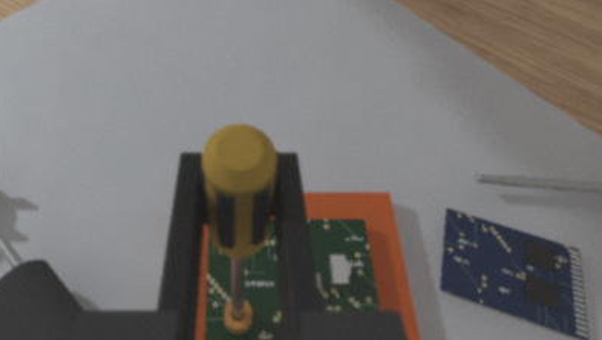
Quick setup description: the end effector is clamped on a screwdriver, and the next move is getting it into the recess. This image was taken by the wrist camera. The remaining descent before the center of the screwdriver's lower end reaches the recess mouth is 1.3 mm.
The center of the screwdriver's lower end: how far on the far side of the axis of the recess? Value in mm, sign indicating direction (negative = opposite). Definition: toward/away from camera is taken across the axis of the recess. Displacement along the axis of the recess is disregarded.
0.0
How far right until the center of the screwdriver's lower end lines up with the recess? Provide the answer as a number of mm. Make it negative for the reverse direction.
0.0
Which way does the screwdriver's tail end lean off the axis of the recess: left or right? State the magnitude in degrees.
0°
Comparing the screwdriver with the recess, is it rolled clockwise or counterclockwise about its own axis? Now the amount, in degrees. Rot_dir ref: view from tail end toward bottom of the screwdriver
Unclear from this view: somewhere between 18° clockwise and 12° counterclockwise. A closer look or another angle would help.
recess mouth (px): [237, 313]
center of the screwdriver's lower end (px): [237, 312]
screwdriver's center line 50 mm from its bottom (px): [238, 256]
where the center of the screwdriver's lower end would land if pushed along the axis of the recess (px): [237, 313]
